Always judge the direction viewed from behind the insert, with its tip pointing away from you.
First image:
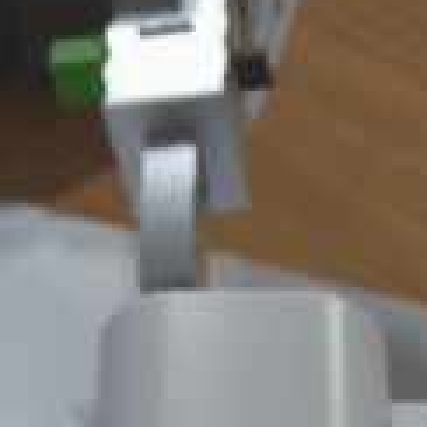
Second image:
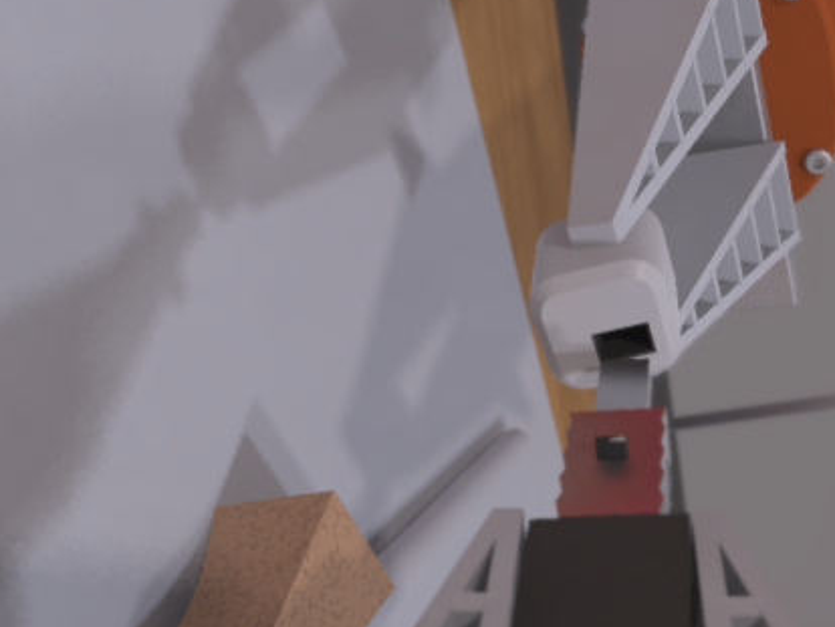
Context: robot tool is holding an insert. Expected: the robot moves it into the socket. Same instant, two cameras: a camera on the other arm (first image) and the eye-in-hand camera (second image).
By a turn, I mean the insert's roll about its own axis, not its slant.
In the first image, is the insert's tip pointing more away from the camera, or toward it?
toward

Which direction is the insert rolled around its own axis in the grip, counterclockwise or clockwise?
counterclockwise
